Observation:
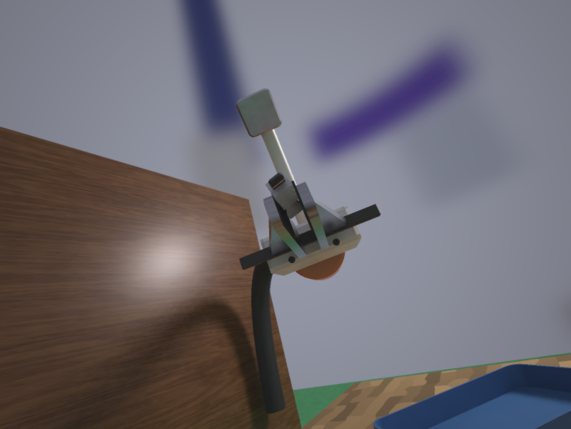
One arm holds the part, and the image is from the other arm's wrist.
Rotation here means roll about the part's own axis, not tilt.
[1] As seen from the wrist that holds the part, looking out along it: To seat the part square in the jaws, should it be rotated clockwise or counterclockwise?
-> counterclockwise

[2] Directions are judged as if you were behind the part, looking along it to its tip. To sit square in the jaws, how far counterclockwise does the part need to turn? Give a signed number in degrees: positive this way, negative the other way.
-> +17

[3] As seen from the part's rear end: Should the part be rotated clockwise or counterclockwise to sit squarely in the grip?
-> counterclockwise
